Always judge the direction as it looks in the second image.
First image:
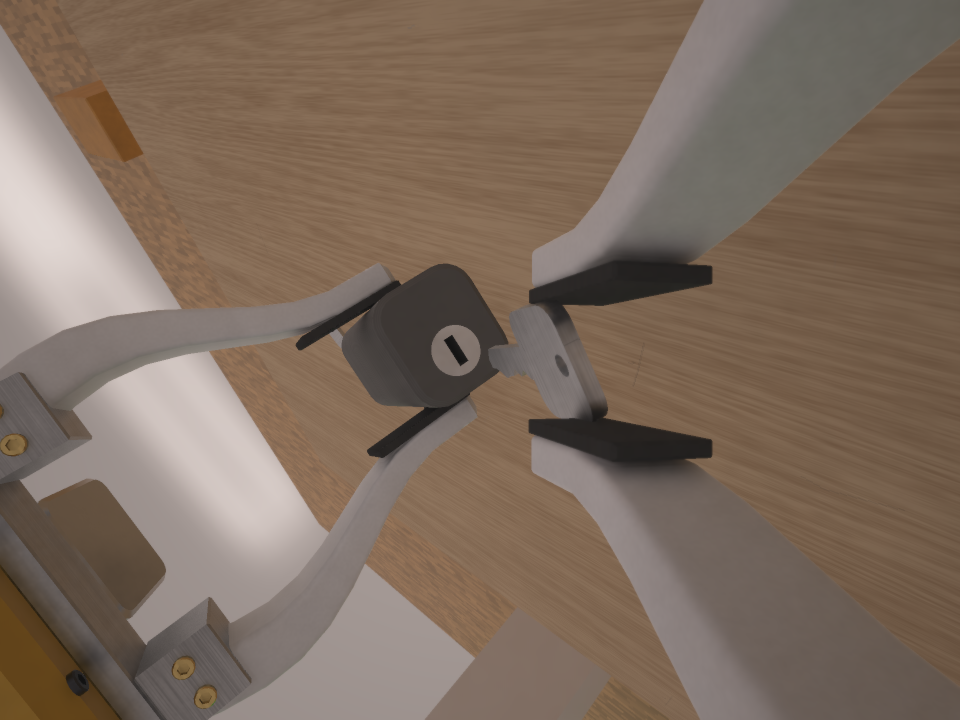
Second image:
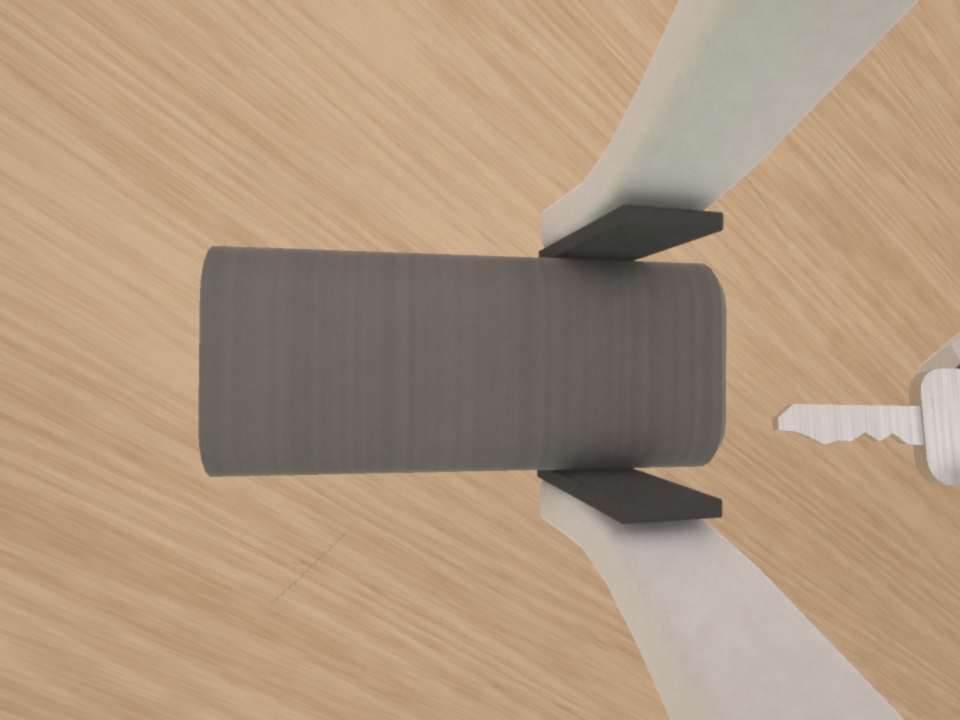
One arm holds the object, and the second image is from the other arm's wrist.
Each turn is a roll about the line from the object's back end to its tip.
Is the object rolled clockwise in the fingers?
yes

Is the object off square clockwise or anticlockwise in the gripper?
clockwise
